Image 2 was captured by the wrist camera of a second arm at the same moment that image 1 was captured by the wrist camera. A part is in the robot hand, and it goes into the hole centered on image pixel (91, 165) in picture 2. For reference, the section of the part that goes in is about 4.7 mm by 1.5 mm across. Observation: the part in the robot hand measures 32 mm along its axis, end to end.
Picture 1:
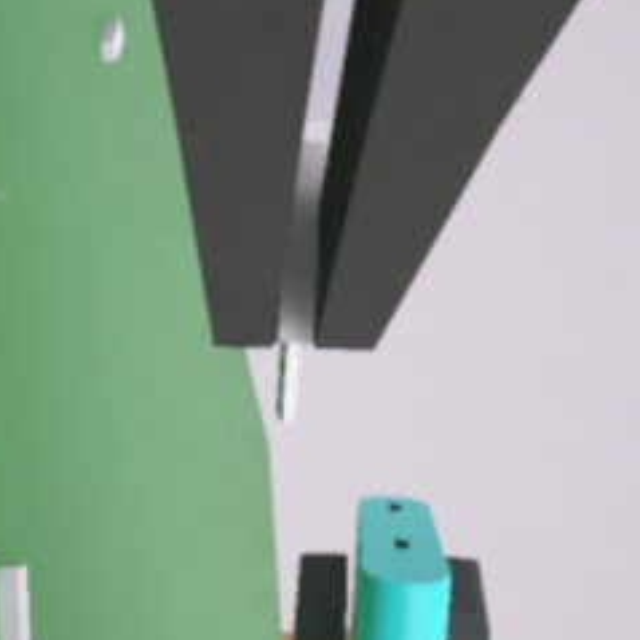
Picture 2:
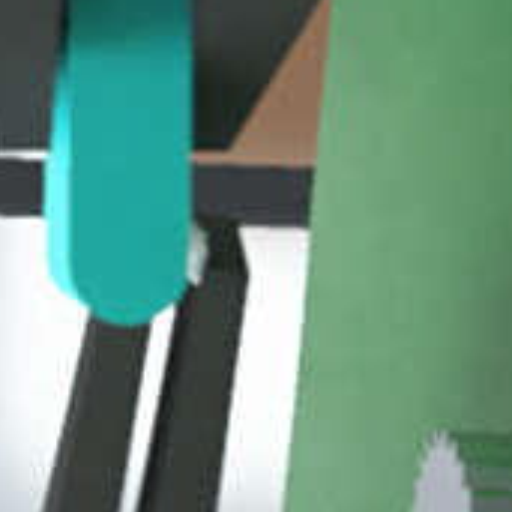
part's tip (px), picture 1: (285, 420)
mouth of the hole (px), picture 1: (402, 544)
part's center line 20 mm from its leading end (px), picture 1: (296, 247)
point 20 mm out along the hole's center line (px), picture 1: (412, 386)
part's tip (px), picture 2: (198, 267)
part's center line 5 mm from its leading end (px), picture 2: (191, 259)
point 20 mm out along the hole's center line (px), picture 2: (76, 175)
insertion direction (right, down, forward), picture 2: [0.04, -0.05, -1.00]
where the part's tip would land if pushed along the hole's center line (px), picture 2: (225, 269)
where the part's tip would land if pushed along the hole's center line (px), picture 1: (278, 563)
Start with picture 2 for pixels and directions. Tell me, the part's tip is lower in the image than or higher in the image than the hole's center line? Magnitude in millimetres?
12 mm lower
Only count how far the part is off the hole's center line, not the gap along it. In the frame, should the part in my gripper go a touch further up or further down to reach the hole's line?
up
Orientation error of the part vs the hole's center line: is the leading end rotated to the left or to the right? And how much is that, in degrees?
0 degrees
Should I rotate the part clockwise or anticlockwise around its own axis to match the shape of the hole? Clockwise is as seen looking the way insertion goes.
clockwise
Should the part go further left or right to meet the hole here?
left
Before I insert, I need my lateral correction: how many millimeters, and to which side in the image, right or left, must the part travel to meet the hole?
15 mm, left
